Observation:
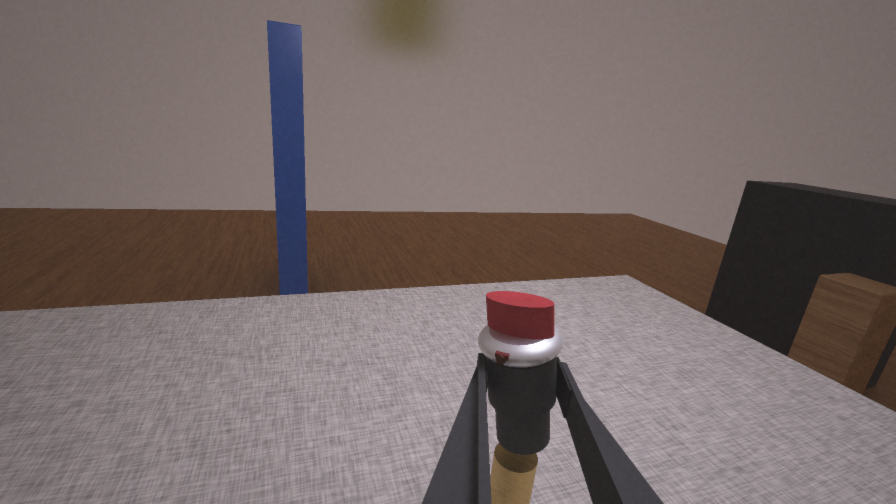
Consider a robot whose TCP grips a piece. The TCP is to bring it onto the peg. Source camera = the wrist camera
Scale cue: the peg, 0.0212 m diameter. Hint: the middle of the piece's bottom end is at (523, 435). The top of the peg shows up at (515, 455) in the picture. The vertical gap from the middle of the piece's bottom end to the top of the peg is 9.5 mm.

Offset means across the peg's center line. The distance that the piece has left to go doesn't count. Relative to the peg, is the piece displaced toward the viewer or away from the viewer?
Away from the viewer
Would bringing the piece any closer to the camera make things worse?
No
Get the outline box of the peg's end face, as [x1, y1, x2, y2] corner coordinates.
[494, 439, 537, 472]
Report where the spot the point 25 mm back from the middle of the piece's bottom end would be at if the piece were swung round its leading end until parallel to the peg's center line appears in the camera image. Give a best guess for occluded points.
(530, 391)
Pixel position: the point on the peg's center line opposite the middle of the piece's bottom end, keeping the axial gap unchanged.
(518, 439)
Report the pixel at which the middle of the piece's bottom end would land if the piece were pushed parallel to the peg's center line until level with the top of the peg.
(520, 450)
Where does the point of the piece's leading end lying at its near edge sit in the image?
(519, 455)
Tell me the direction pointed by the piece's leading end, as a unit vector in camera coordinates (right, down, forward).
[0.08, 0.94, 0.32]
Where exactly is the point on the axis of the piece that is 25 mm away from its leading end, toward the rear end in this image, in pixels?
(521, 391)
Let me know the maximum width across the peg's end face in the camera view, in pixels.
45
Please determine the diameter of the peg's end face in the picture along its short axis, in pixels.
32
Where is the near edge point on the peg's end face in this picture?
(513, 471)
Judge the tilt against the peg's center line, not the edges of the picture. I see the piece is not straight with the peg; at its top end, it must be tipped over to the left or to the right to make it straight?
It must be tipped to the right.
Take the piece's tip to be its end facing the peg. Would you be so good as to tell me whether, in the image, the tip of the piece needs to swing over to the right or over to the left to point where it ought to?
It needs to swing 9° over to the left.
